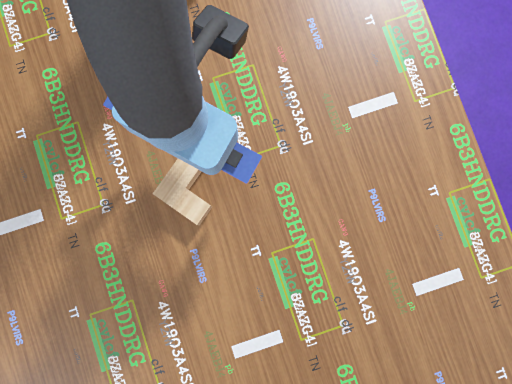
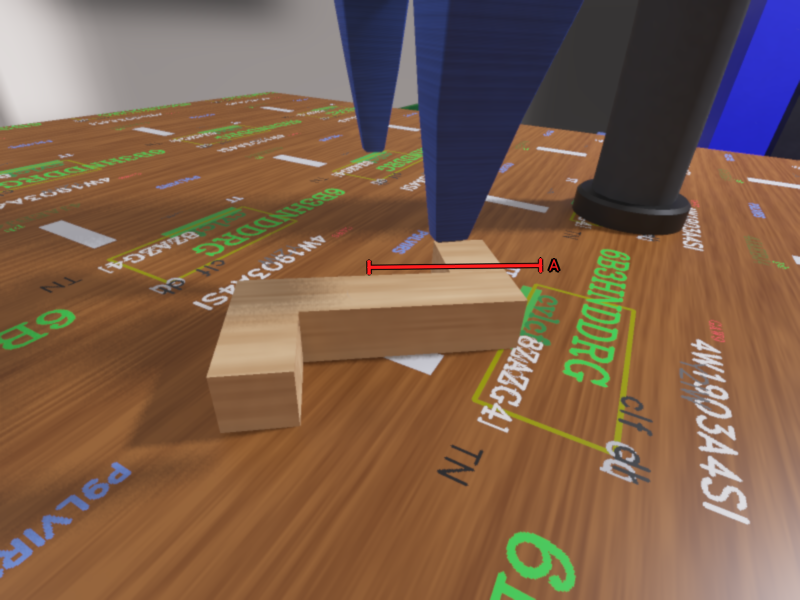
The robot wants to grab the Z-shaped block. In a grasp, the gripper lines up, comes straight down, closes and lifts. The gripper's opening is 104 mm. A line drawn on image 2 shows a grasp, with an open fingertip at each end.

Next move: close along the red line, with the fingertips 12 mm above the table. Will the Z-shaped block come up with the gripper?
Yes.

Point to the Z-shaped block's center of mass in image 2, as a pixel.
(380, 315)
